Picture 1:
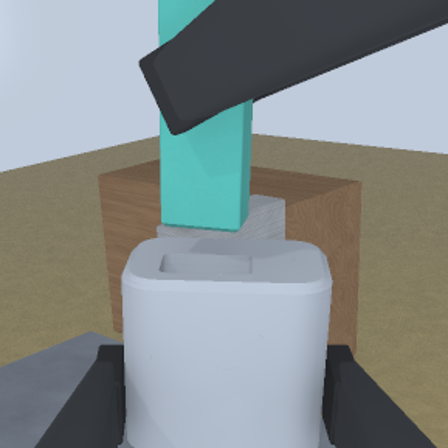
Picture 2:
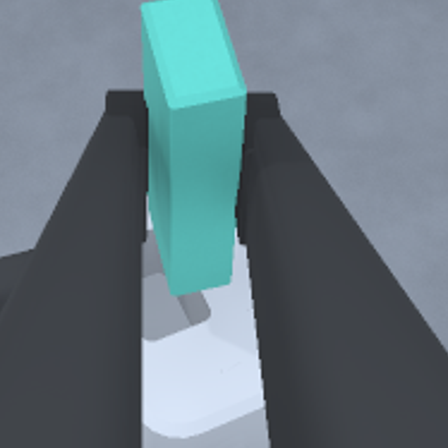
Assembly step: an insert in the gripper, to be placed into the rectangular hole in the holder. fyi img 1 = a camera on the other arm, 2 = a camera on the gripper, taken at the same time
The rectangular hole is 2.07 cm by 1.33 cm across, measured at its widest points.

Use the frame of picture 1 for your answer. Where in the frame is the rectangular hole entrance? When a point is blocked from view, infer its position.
(206, 263)

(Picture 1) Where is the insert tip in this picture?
(205, 223)

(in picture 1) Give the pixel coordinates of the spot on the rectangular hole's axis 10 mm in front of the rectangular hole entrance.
(207, 220)

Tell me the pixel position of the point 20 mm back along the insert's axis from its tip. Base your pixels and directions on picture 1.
(206, 134)

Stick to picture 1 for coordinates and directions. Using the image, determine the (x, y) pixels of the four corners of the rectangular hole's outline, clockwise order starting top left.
(163, 253), (252, 255), (252, 275), (157, 272)

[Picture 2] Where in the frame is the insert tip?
(189, 247)

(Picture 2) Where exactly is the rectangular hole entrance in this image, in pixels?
(156, 282)

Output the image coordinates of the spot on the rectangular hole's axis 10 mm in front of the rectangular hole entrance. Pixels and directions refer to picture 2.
(158, 256)

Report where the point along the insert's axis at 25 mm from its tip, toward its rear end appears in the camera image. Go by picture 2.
(190, 176)

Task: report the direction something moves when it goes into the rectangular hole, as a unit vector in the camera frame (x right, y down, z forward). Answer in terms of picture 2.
[-0.04, 0.55, 0.83]

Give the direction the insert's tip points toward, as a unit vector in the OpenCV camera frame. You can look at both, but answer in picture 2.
[0.00, 0.53, 0.85]

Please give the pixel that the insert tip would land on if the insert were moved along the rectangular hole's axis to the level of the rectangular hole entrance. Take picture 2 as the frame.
(187, 266)

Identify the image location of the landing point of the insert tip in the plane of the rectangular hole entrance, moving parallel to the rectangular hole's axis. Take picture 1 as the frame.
(204, 254)

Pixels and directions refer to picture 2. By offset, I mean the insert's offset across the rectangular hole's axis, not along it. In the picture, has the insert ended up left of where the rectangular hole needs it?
No

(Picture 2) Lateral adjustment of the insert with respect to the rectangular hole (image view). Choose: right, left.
Left

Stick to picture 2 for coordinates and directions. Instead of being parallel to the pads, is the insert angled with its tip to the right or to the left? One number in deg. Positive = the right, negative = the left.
2.3

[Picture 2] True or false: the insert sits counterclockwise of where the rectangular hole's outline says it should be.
False.

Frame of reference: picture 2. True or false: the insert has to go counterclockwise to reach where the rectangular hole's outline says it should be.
True.

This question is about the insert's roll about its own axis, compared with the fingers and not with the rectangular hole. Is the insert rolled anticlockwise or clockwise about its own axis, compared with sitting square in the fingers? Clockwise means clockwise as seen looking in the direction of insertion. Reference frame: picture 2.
anticlockwise

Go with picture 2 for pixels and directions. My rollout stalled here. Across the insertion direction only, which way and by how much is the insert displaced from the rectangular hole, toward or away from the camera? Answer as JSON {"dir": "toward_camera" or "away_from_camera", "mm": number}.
{"dir": "away_from_camera", "mm": 3.6}

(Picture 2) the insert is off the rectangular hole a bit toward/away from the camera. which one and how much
away, 3.6 mm

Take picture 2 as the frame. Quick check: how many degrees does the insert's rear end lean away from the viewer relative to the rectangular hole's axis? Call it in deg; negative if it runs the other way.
-1.4

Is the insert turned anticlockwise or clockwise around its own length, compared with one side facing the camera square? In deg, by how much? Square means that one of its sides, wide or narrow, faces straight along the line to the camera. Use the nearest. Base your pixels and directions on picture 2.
anticlockwise, 14.6°

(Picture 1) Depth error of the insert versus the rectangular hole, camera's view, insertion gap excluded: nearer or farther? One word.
farther

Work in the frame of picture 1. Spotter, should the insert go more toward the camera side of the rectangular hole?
Yes
